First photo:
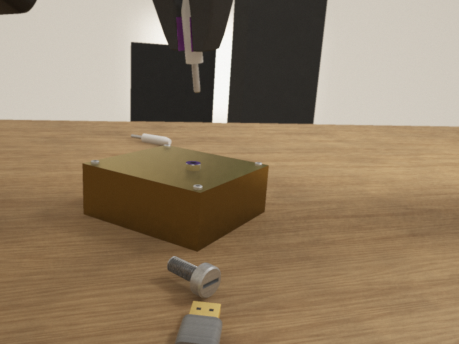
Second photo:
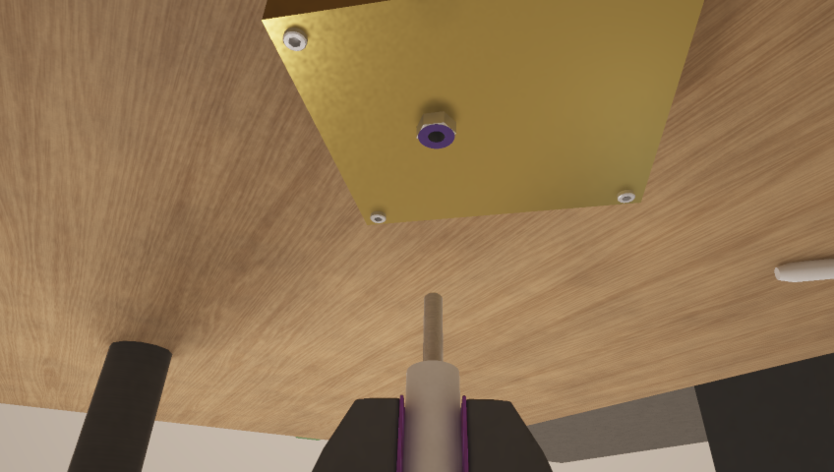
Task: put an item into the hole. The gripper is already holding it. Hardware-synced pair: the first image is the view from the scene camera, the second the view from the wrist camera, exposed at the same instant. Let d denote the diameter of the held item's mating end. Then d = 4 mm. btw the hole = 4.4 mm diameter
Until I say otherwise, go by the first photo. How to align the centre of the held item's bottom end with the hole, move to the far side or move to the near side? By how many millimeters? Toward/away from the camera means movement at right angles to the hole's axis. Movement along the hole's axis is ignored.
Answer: 0.3 mm to the far side
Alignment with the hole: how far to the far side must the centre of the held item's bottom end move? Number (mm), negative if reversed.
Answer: 0.3
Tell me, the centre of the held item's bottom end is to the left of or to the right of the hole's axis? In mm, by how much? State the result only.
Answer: 0.5 mm right
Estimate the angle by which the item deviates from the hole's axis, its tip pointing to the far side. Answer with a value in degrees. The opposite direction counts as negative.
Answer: 8
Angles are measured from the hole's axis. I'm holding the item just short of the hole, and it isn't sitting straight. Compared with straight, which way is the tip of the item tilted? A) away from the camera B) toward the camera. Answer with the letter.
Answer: A
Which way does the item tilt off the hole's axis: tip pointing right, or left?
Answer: Right
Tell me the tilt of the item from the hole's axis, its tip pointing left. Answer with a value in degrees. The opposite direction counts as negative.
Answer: -7
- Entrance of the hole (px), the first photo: [193, 162]
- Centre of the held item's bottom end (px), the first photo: [197, 92]
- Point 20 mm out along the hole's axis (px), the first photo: [194, 132]
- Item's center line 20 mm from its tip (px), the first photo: [194, 59]
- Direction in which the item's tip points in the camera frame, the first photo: [0.06, 0.92, 0.39]
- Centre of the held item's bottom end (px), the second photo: [433, 296]
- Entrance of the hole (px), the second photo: [436, 136]
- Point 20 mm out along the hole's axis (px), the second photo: [436, 199]
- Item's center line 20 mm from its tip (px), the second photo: [432, 382]
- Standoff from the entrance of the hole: 45.2 mm
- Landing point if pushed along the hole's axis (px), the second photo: [434, 136]
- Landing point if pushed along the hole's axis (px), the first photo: [194, 163]
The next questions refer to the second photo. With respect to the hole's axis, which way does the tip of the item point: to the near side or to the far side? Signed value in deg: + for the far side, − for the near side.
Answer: 11
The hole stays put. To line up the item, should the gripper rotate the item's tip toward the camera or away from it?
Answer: Rotate the tip 11° toward the camera.
